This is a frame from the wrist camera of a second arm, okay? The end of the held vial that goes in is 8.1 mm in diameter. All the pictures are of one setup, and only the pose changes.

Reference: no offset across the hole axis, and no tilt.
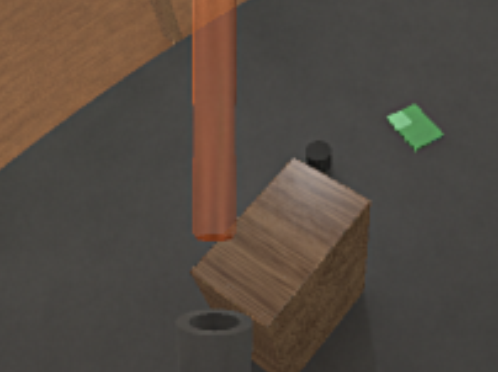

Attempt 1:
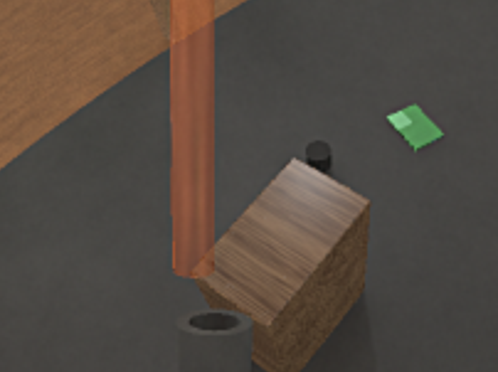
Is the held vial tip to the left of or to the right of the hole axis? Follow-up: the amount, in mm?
Left, 4.0 mm
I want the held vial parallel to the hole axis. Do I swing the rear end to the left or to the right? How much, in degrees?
Right, 0.1 deg
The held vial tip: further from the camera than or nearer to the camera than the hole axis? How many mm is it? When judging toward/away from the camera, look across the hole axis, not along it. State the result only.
Nearer, 2.7 mm
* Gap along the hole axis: 11.0 mm

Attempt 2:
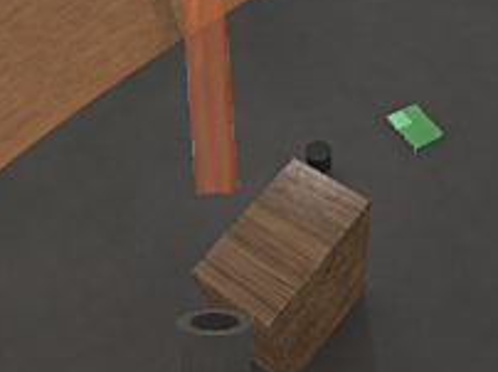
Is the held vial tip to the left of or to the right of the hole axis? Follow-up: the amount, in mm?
Right, 0.4 mm
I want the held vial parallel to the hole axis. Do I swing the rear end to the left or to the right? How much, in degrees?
Right, 3.8 deg
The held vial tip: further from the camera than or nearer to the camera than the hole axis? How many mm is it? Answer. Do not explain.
Nearer, 0.5 mm
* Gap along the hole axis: 26.1 mm

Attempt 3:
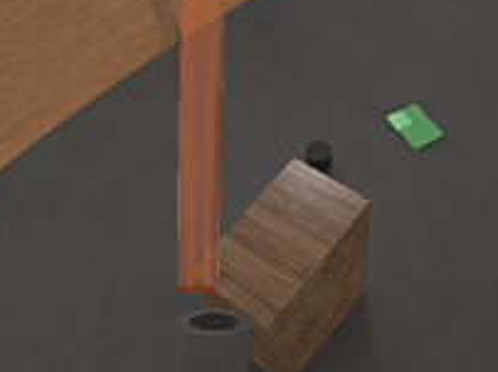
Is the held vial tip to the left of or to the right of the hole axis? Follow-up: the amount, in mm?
Left, 3.3 mm
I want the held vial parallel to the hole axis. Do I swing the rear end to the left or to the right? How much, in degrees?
Left, 1.2 deg
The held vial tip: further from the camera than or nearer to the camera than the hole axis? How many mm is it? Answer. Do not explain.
Nearer, 2.6 mm
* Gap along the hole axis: 7.7 mm

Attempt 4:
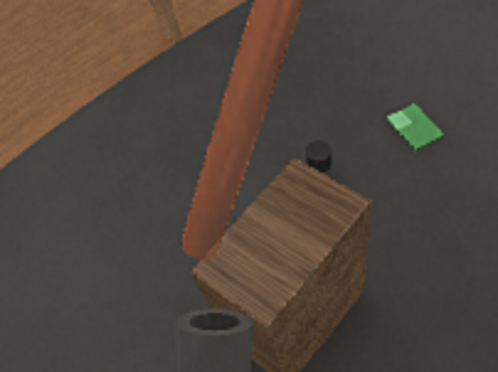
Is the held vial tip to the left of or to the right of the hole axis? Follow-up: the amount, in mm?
Left, 3.3 mm
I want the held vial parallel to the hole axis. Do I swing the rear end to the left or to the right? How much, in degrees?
Left, 15.4 deg
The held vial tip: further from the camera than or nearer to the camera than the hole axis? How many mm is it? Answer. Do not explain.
Further, 9.2 mm
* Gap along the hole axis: 12.9 mm

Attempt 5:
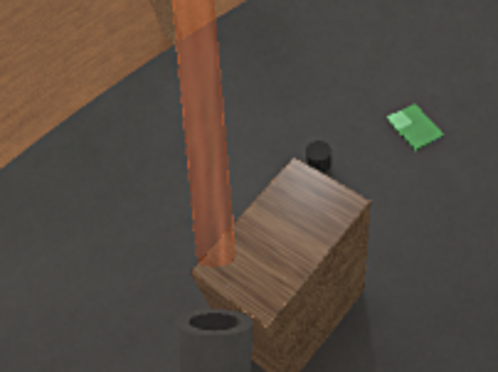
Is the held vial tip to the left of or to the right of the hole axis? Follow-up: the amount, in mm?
Right, 0.4 mm
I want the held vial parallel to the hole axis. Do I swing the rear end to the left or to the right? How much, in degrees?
Right, 4.9 deg
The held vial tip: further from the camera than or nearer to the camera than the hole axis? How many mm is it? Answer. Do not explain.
Further, 6.7 mm
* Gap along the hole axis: 10.9 mm
